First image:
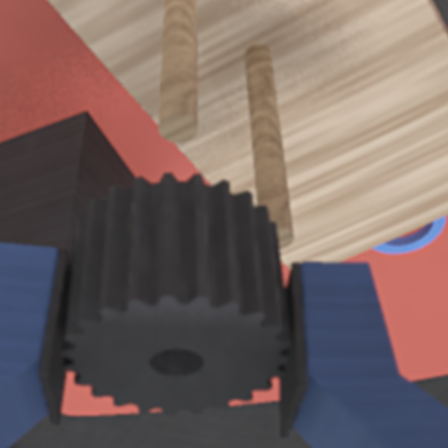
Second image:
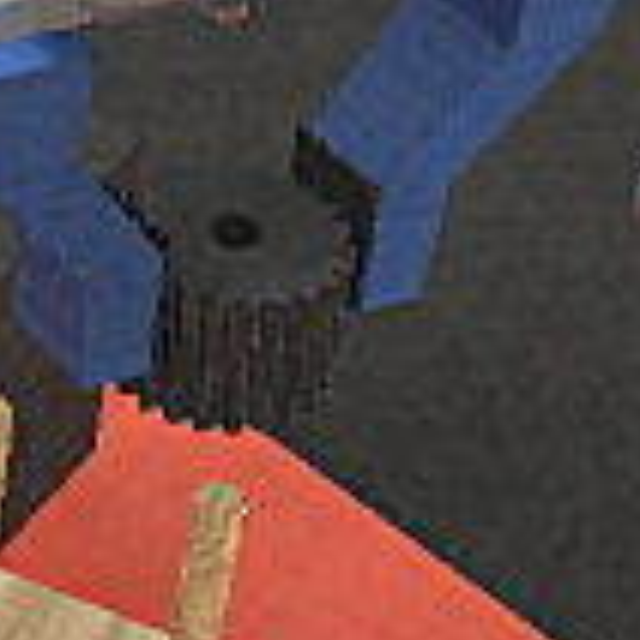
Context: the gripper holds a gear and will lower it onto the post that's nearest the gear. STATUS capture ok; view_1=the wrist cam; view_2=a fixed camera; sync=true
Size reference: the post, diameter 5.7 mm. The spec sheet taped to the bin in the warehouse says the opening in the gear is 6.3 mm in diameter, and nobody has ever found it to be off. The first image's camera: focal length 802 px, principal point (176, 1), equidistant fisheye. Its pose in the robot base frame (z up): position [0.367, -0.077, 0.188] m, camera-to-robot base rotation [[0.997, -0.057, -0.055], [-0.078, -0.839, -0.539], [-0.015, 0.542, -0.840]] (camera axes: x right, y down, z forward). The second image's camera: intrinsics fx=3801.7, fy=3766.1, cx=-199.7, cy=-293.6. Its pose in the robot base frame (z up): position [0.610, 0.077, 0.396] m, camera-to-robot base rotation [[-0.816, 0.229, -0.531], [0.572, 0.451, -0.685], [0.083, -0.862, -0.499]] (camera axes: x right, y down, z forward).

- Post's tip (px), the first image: (178, 128)
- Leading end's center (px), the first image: (176, 243)
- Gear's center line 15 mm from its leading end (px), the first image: (176, 339)
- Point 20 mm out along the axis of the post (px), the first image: (176, 235)
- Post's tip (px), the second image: (220, 497)
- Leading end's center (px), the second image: (214, 357)
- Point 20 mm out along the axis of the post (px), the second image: (245, 363)
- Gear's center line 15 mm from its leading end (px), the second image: (231, 254)
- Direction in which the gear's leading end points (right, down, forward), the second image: [-0.07, 0.86, 0.51]
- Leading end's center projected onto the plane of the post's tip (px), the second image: (194, 470)
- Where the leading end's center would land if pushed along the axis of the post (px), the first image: (177, 154)
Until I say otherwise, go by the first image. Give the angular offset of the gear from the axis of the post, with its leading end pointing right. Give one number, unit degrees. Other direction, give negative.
-1
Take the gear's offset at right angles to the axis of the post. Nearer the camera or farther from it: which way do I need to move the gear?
Nearer the camera.
